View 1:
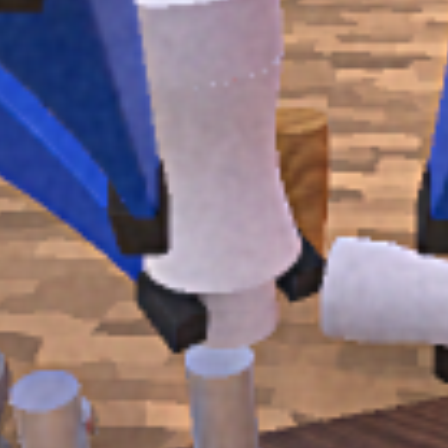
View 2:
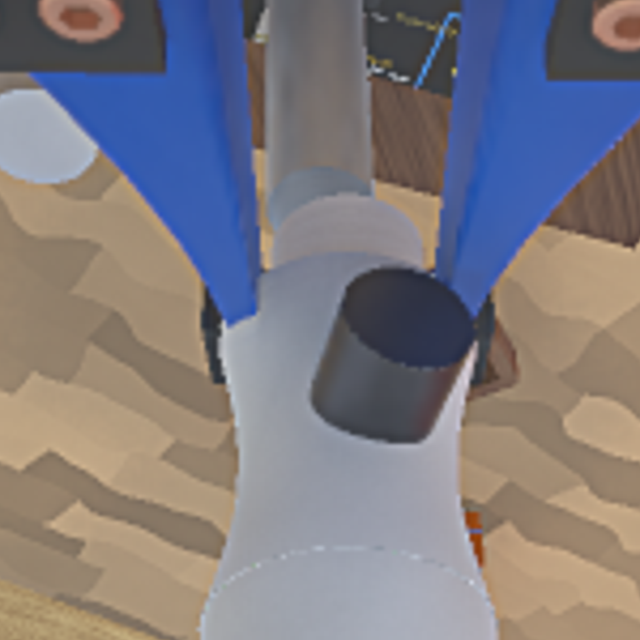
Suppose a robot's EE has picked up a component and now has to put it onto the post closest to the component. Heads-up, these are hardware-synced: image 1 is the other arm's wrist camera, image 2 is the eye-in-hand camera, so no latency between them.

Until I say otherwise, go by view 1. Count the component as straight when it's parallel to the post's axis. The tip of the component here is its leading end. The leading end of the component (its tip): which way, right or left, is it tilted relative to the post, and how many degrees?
Right, 2.3°
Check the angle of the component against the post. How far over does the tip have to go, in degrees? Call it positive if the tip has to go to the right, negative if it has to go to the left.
-2.3°
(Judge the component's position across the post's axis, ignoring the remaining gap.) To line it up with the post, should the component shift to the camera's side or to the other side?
the camera's side
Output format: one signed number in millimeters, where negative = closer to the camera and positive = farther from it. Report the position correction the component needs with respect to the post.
-1
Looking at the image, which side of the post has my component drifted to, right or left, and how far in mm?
Right, 3 mm
